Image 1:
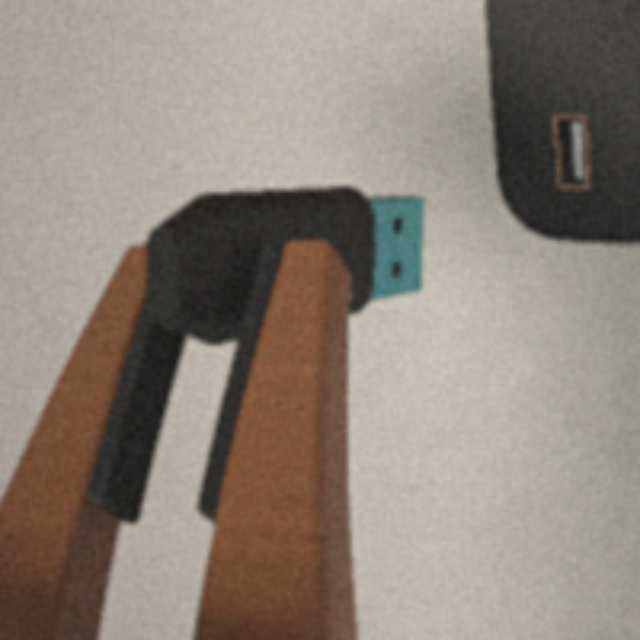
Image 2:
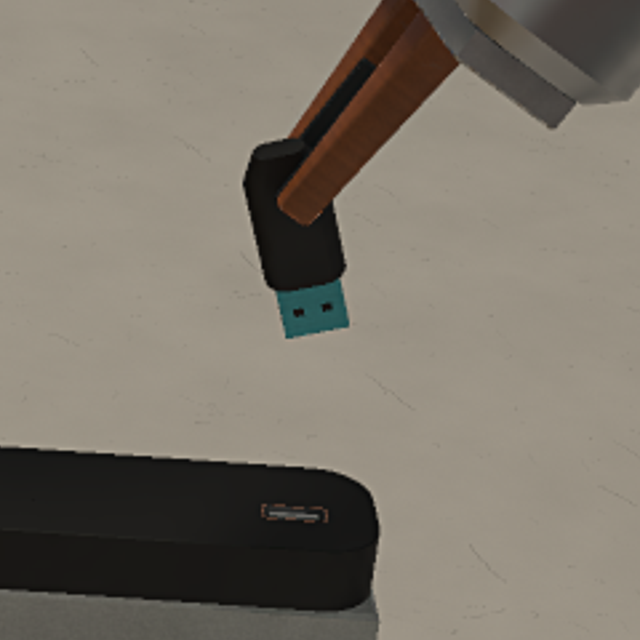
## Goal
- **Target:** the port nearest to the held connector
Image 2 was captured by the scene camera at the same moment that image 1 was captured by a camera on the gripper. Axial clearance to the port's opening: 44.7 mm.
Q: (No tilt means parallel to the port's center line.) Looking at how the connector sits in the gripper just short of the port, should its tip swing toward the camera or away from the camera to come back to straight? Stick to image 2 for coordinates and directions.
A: Its tip should swing 14° toward the camera.

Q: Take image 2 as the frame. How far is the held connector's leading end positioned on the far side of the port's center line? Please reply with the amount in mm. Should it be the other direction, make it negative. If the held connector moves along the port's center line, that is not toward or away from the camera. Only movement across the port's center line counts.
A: -9

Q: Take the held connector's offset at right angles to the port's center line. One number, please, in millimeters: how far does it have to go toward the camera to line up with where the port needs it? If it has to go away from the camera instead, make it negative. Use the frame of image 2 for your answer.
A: -9 mm

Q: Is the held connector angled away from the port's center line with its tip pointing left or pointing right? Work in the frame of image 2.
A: Right

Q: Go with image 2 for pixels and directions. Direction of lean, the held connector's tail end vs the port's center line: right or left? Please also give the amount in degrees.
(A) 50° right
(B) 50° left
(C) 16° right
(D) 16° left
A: D
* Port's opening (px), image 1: (571, 152)
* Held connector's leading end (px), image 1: (410, 242)
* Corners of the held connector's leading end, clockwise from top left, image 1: (398, 194), (426, 196), (422, 291), (395, 287)
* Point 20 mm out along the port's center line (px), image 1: (535, 192)
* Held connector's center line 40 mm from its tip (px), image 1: (165, 275)
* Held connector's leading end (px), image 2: (317, 326)
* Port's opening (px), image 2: (294, 513)
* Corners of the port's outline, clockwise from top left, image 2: (262, 505), (324, 509), (327, 521), (264, 517)
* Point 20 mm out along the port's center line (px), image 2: (307, 423)
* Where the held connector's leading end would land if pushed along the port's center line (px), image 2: (288, 535)
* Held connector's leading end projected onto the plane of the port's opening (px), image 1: (521, 139)
